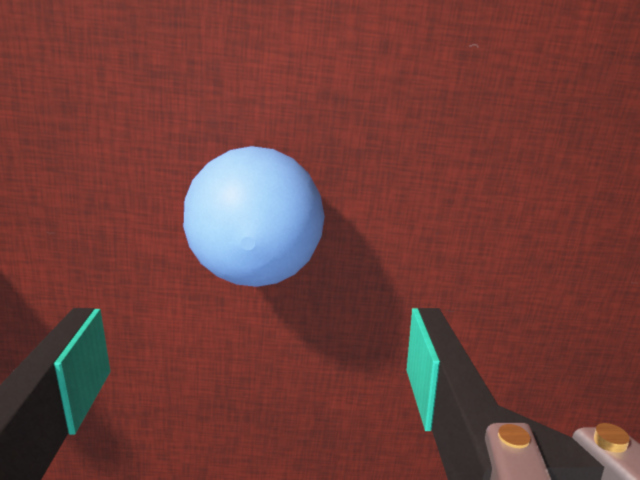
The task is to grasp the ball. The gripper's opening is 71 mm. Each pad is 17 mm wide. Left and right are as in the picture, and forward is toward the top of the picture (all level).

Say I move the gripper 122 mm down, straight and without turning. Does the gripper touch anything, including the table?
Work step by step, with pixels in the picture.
Path of the gripper's tip: (259, 340) to (280, 191)
Height above the table: 161 mm to 39 mm
After 107 mm, a finger hits the ball at (195, 219).
Answer: Yes.

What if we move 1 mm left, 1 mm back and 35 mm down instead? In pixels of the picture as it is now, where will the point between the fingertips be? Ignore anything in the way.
(266, 279)

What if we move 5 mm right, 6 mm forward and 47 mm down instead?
(287, 239)
